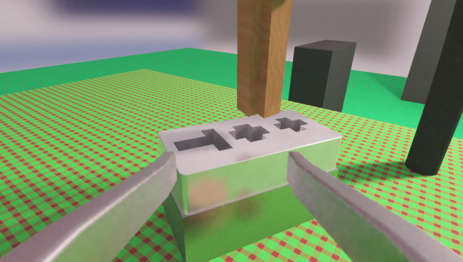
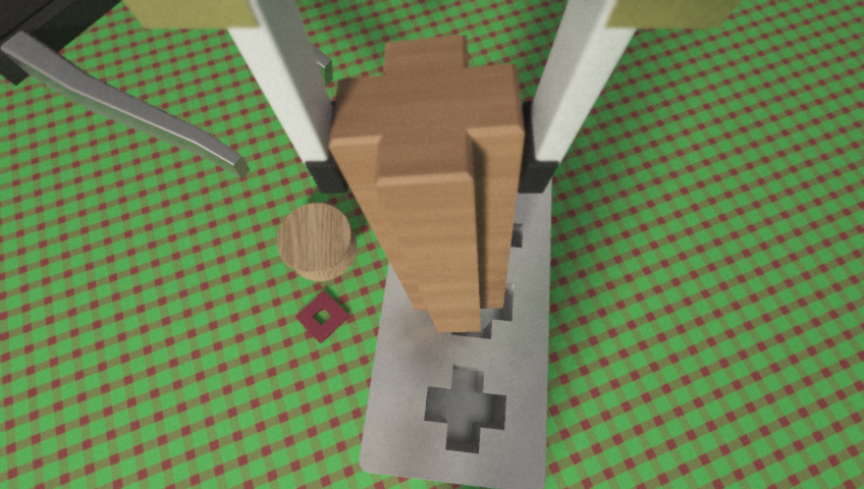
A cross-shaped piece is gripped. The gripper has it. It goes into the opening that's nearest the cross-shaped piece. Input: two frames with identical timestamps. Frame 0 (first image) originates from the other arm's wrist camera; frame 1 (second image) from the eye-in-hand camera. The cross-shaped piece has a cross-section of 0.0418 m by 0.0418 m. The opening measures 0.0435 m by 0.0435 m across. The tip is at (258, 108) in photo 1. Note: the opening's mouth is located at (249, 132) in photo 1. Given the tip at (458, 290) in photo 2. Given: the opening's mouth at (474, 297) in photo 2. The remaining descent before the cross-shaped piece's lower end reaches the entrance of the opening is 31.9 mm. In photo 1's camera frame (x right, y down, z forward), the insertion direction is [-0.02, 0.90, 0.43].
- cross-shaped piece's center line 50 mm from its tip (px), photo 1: (261, 61)
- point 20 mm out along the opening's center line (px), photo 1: (250, 115)
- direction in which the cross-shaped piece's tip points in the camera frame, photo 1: [0.01, 0.82, 0.57]
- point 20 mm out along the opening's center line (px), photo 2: (478, 290)
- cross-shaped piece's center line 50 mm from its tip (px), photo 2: (450, 246)
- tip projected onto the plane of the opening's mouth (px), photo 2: (455, 302)
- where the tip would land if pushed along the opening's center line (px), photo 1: (256, 135)
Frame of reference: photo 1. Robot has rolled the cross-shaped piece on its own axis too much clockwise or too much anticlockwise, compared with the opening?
anticlockwise
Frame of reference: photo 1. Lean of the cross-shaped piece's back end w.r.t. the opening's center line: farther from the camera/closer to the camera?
closer
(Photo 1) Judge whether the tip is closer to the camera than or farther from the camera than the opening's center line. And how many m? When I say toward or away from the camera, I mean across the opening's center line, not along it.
closer, 0.0068 m
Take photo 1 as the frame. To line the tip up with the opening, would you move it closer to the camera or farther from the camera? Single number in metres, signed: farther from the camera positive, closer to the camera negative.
0.0068
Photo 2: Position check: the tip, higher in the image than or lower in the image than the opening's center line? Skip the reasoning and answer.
lower
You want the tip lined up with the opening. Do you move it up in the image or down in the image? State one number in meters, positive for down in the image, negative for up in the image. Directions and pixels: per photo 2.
-0.0028
